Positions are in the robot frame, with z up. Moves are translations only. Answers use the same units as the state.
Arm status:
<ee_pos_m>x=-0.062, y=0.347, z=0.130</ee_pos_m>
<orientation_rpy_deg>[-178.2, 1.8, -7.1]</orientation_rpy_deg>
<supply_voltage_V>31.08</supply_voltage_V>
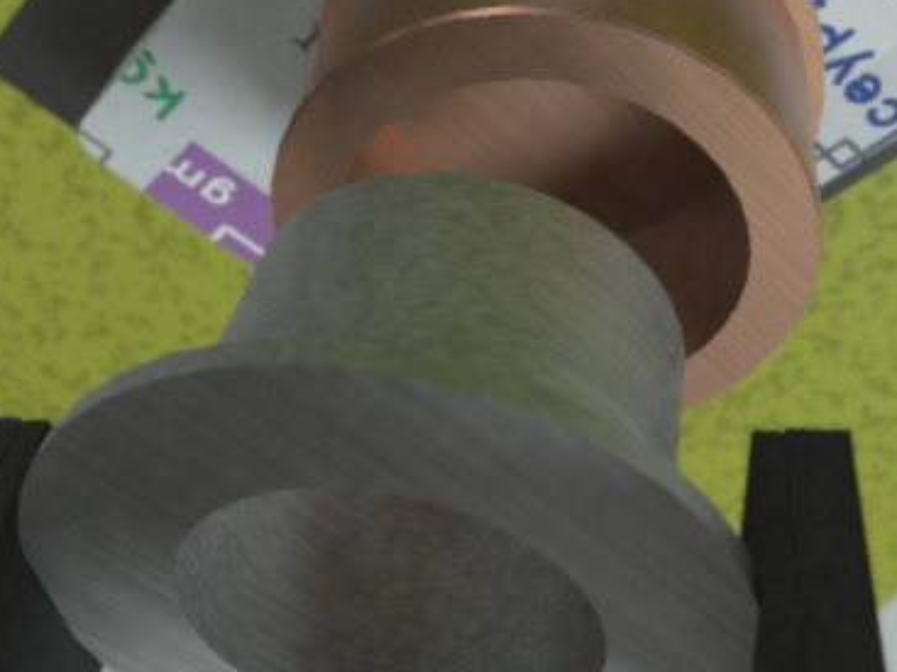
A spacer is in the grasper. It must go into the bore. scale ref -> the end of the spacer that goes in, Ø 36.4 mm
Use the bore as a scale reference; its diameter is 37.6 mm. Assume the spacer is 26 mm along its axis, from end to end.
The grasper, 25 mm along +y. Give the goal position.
x=-0.062, y=0.372, z=0.130
